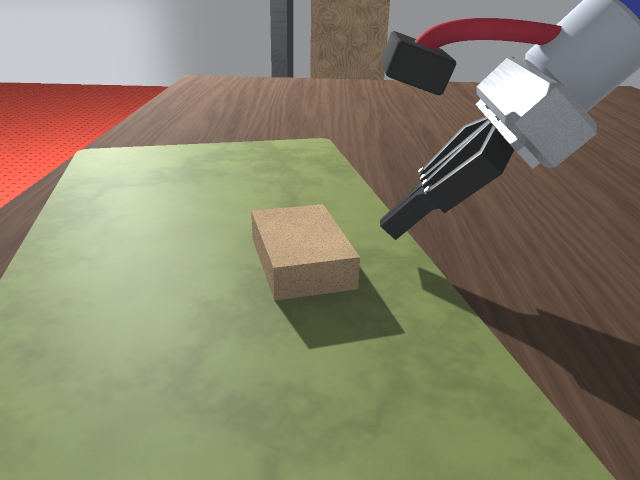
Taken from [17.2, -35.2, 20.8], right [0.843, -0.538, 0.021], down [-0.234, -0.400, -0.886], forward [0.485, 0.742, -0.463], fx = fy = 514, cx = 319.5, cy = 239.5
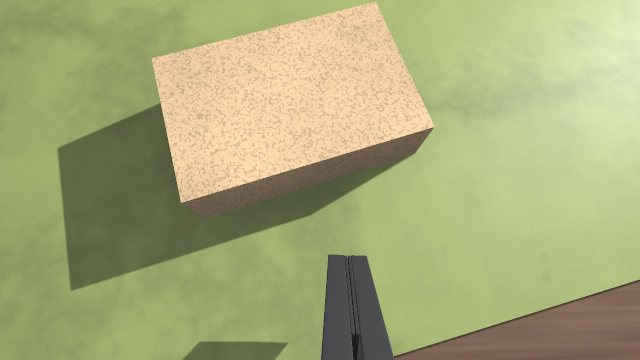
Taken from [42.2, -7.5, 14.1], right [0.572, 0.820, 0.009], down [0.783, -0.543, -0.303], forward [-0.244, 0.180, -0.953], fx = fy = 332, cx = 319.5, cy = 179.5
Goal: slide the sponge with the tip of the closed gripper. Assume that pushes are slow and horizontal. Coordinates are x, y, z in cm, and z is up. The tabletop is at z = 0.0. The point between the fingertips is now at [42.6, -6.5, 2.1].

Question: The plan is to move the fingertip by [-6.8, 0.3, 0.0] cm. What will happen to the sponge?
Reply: It slides, and turns clockwise by about 25° (seen from above).

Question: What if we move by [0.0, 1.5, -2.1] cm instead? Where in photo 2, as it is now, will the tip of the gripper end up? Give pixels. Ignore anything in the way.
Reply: [371, 255]

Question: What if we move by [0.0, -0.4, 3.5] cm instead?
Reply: [344, 282]

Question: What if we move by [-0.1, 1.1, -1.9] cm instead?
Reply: [362, 260]
